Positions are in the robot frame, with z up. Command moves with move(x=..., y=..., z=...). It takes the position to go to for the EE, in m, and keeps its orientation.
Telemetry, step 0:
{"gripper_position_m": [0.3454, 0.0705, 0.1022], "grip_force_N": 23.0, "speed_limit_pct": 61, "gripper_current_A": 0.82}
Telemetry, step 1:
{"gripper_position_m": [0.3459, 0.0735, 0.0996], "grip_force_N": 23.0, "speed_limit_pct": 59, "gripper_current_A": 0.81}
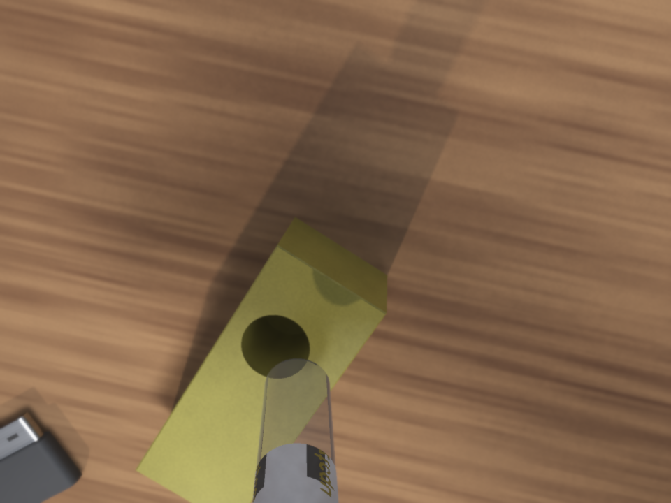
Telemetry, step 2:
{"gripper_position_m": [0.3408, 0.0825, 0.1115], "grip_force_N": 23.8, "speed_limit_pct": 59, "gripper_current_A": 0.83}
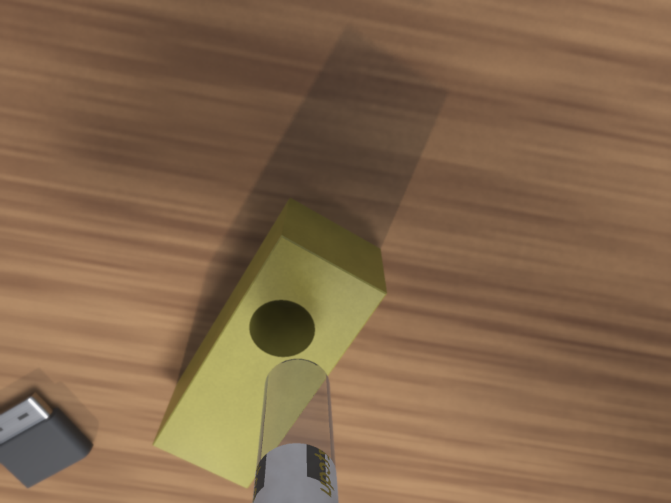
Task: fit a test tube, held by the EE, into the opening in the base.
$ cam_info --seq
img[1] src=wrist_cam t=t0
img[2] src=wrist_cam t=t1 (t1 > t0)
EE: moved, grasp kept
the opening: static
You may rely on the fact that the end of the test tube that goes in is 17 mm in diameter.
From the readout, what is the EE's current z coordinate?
0.1115

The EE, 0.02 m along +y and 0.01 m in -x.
move(x=0.3308, y=0.1025, z=0.1115)
